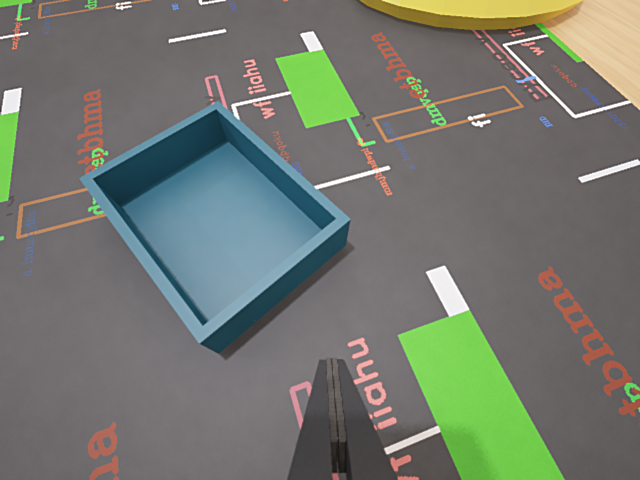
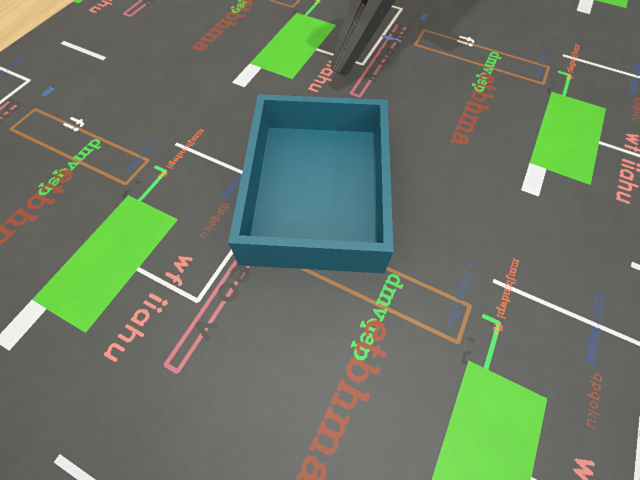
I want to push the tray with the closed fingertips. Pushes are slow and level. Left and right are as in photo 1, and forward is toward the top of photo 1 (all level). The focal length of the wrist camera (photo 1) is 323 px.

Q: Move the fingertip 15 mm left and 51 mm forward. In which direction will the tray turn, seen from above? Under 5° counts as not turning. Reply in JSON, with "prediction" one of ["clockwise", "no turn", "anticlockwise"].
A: {"prediction": "anticlockwise"}

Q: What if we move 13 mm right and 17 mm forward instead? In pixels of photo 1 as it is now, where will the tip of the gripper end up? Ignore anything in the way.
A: (364, 319)
